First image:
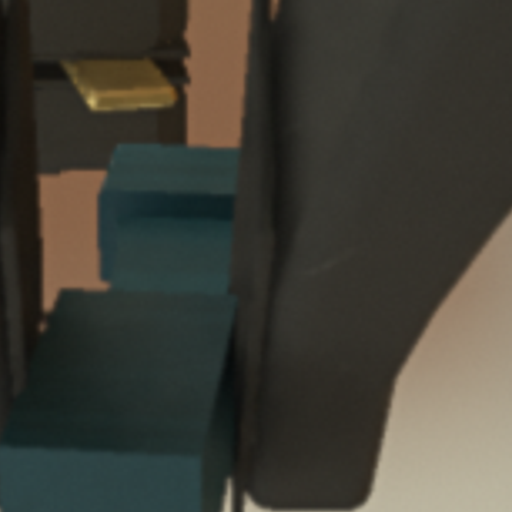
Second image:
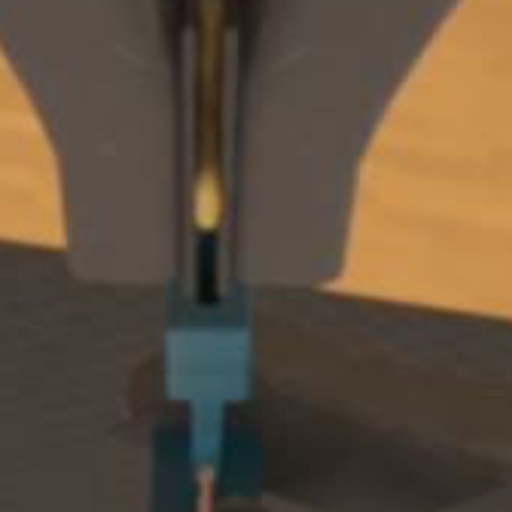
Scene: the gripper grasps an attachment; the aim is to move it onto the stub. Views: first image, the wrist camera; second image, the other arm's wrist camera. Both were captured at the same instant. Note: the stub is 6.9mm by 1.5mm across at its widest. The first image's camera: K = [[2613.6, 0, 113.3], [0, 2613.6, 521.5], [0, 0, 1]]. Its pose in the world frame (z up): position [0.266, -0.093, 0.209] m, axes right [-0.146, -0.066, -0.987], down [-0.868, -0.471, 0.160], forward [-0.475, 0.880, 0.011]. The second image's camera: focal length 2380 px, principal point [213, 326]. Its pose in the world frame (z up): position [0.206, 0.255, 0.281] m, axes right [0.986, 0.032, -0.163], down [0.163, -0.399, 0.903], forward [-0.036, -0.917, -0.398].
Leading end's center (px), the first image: [201, 190]
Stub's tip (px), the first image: [133, 100]
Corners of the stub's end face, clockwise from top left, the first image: [90, 93], [176, 88], [176, 106], [90, 112]
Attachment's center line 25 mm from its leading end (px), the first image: [162, 323]
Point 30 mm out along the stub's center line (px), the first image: [229, 232]
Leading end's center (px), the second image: [209, 268]
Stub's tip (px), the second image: [208, 182]
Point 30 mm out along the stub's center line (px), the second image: [206, 296]
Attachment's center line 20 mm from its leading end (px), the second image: [207, 403]
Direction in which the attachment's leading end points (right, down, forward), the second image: [0.01, -0.57, -0.82]
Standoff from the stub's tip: 21.9 mm
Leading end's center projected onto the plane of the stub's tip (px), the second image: [211, 182]
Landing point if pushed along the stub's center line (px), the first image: [133, 97]
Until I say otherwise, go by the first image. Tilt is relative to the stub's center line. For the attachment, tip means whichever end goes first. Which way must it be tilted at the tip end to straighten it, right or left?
left
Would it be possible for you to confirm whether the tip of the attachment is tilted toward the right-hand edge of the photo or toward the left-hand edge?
It is tilted toward the right-hand edge.
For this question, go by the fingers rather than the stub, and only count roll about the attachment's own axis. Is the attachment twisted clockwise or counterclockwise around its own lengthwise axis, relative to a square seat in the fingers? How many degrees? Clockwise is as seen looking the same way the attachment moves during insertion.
1 degree counterclockwise
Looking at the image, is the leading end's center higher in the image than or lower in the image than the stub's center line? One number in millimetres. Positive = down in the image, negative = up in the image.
-0.2
